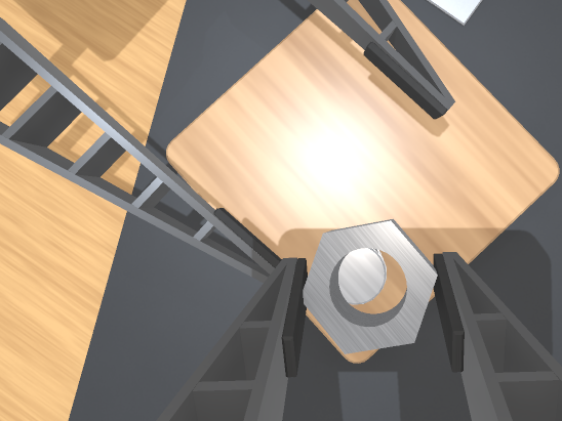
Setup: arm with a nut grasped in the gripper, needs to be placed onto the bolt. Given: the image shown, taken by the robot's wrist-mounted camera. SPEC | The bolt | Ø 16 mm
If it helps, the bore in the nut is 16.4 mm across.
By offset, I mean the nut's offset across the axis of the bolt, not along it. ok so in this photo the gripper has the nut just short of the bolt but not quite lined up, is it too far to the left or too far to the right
too far to the right

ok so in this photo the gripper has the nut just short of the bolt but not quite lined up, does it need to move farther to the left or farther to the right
farther to the left

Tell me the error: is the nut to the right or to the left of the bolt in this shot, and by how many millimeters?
To the right, 4.1 millimeters

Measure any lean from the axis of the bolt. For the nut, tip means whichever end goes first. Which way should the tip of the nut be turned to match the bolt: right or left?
Left

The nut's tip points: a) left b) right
b
